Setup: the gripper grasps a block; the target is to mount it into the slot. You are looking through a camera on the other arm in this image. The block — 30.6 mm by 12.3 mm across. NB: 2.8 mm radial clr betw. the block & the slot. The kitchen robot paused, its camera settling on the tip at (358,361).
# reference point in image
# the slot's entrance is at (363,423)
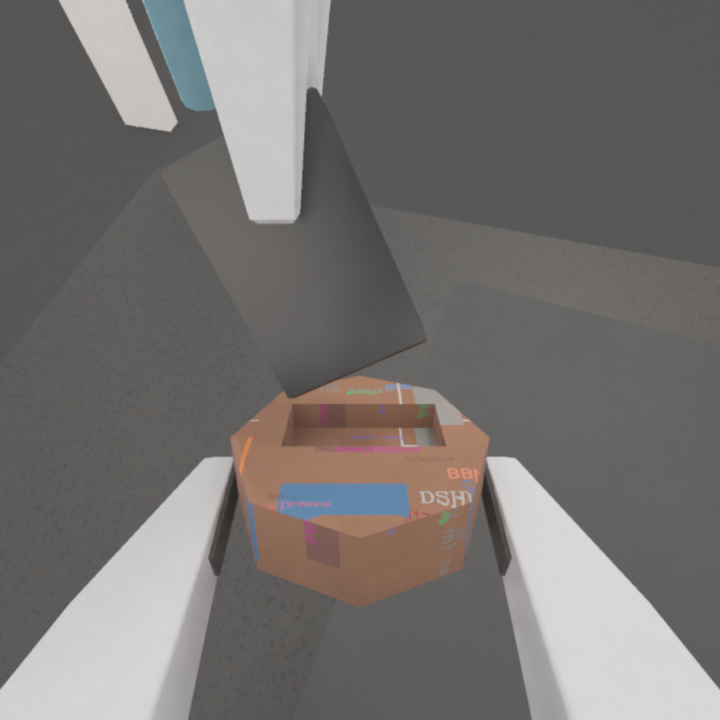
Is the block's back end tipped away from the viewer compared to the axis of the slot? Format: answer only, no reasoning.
Yes
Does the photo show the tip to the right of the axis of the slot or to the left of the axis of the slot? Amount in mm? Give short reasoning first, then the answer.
Tip at (358,361), slot at (363,423)
Gap along the axis ≈ 18.5 mm
Pushed straight in, it lands at (358,434)
Its miss has a component of 5.0 px to the left
Scale that way ≈ 4.3 px/mm
Offset = 5.0 / 4.3 = 1.2 mm
Answer: 1.2 mm left
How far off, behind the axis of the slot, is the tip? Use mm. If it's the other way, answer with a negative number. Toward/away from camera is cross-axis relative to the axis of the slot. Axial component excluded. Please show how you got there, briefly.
Tip at (358,361), slot at (363,423)
Gap along the axis ≈ 18.5 mm
Pushed straight in, it lands at (358,434)
Its miss has a component of 11.1 px toward the viewer
Scale that way ≈ 2.42 px/mm
Offset = 11.1 / 2.42 = 4.6 mm
Answer: -4.6
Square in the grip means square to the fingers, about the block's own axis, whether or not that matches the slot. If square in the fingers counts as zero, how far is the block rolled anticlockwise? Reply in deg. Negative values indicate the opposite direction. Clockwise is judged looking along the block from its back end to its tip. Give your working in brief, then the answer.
Across its tip, its midline runs from (297,388) to (422,334)
Square in the fingers, that would run from (297,387) to (422,334)
So it's rolled about 1° anticlockwise
Answer: +1
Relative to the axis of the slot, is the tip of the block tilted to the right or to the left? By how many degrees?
25° right
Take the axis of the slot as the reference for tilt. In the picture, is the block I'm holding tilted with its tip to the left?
No
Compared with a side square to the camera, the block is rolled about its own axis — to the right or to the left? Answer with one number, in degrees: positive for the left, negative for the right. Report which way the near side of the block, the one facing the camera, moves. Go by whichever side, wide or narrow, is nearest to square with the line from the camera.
+10
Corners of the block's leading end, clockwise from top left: (301,378), (419,326), (424,342), (293,398)
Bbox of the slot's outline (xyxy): [281, 403, 446, 446]
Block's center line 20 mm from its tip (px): (315,276)
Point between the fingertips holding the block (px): (285,212)
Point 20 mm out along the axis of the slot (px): (363,346)
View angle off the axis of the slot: 57°
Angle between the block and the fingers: 26°
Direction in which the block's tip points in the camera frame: [0.43, 0.85, 0.30]
